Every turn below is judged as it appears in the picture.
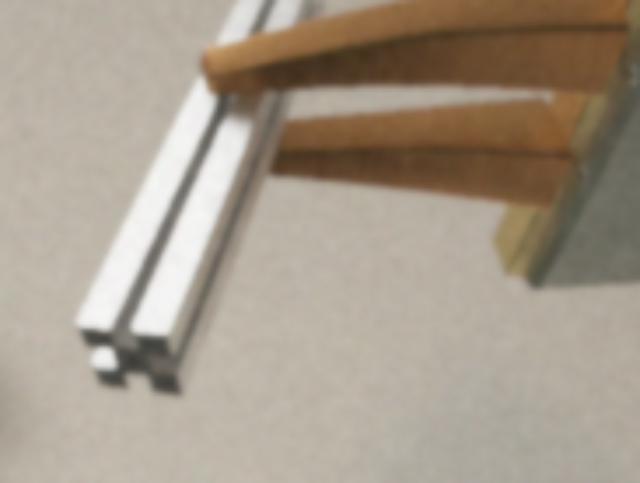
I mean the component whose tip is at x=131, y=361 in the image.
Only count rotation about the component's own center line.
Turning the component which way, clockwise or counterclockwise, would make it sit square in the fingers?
clockwise

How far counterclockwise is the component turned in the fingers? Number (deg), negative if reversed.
14
